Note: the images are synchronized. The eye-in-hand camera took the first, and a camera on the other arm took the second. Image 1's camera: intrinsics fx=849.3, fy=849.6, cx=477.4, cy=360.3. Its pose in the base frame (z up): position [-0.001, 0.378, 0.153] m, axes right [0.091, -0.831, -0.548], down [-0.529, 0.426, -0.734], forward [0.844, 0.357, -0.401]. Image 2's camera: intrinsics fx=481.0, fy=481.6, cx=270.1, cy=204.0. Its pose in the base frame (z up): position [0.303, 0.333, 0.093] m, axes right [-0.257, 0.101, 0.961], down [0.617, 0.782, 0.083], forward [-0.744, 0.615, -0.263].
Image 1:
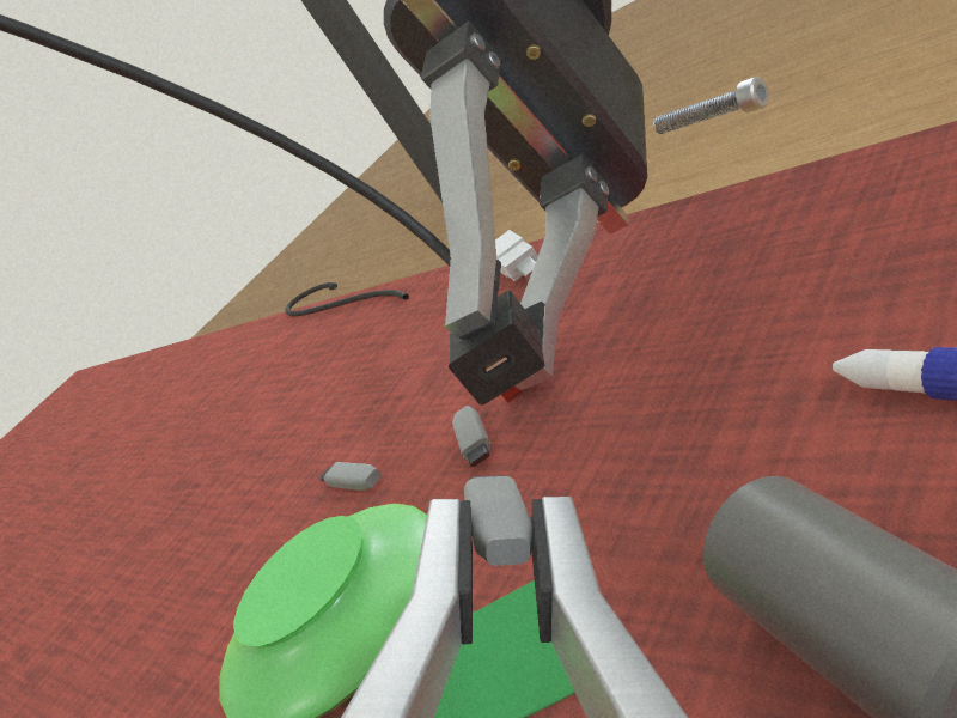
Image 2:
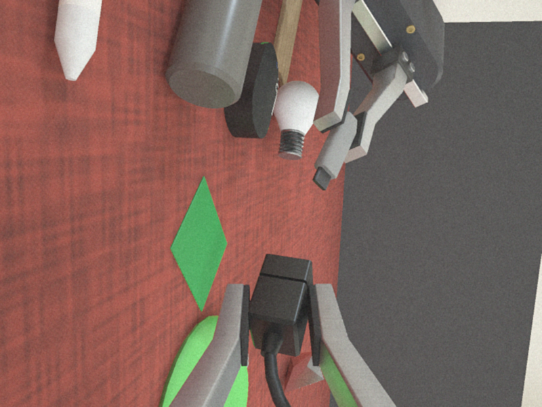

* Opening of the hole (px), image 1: [496, 365]
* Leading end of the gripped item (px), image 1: [487, 481]
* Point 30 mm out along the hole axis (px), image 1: [499, 424]
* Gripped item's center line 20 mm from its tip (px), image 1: [496, 513]
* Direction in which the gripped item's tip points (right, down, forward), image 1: [-0.09, -0.18, 0.98]
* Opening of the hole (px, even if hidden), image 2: [290, 276]
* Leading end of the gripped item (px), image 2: [319, 185]
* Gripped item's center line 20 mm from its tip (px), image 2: [335, 148]
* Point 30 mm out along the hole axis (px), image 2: [307, 213]
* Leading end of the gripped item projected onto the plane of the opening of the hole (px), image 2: [292, 282]
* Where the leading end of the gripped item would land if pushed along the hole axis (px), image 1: [484, 372]

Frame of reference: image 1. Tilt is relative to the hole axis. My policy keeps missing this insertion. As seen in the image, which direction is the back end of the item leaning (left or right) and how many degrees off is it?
Right, 5.3 degrees

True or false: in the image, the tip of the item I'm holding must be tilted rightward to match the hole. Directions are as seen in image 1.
True

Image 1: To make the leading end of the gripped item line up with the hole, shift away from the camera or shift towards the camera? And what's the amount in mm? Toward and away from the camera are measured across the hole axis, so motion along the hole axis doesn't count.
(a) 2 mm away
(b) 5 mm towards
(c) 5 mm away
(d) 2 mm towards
d

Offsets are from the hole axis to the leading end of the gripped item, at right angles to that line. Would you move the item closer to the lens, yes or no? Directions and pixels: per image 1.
Yes

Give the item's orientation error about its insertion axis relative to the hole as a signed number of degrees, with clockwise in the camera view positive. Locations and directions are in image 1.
34.5°

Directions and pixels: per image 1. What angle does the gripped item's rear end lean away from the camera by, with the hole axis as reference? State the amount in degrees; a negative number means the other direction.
-16.9

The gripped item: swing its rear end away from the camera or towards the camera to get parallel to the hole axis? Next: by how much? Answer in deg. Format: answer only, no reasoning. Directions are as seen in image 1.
16.9° away

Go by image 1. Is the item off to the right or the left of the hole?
It's off to the left.

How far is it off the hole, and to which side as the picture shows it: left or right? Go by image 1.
3 mm to the left

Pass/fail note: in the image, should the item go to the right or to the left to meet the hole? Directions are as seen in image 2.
To the left

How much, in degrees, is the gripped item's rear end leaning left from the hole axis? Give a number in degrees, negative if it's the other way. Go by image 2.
-7.8

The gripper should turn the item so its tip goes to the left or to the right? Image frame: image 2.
So the tip goes to the right.
